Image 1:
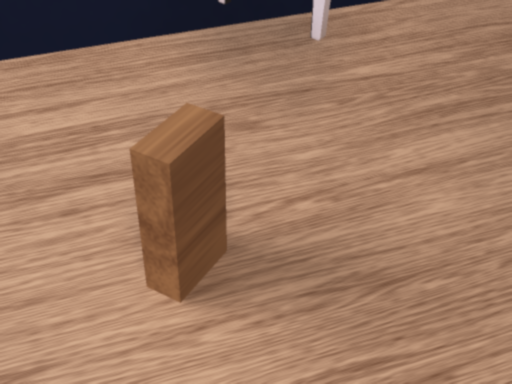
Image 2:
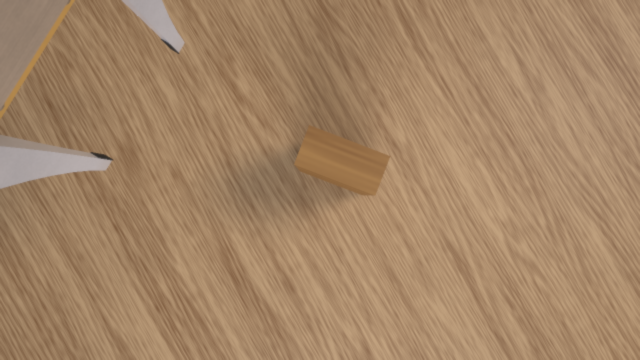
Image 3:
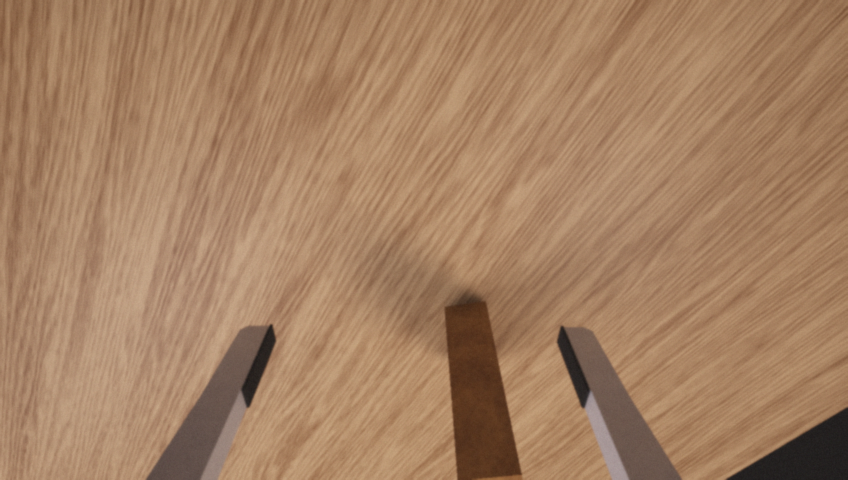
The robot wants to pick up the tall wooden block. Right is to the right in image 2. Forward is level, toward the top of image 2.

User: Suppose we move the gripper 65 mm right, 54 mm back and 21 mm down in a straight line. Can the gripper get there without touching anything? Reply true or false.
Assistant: false
